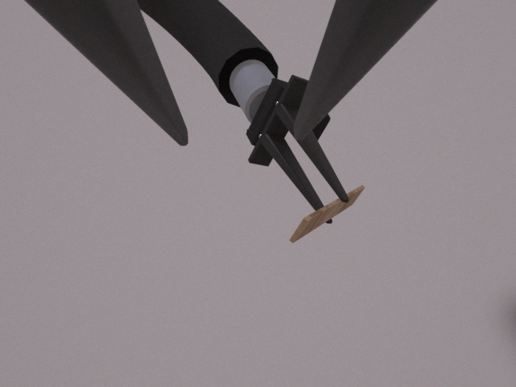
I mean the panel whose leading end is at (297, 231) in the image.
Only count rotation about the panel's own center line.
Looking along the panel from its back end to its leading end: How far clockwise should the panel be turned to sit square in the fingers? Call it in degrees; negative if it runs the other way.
-2
